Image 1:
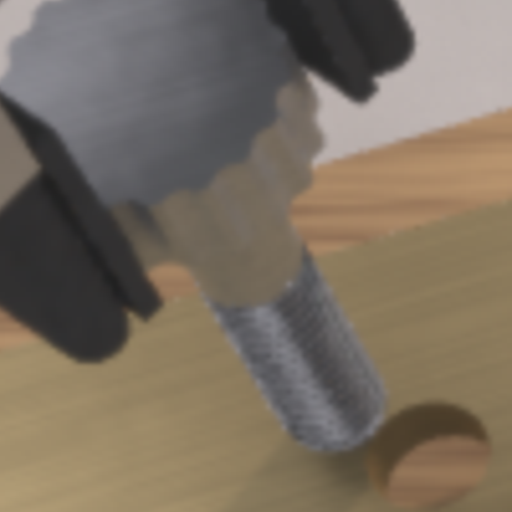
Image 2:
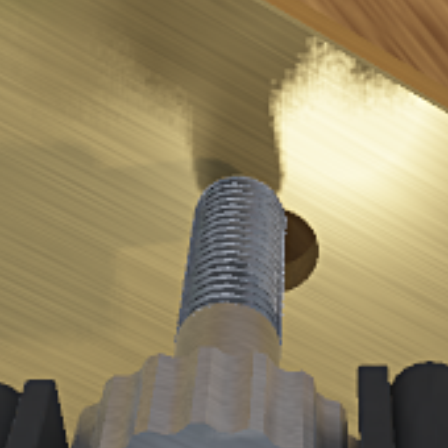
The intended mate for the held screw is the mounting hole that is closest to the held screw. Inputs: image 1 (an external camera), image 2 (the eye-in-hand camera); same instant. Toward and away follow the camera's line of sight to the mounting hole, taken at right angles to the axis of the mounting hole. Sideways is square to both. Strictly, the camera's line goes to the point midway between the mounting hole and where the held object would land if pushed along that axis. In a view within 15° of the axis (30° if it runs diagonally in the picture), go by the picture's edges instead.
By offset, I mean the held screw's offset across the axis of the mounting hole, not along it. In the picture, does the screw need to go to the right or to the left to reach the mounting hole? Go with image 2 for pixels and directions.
It needs to go to the right.
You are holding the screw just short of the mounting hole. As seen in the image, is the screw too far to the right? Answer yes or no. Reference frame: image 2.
No
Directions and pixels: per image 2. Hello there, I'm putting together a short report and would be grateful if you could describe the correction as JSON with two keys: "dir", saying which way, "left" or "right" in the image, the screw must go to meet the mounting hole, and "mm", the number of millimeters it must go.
{"dir": "right", "mm": 3.5}
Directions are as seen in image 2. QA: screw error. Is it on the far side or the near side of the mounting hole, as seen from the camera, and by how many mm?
Near side, 6.9 mm
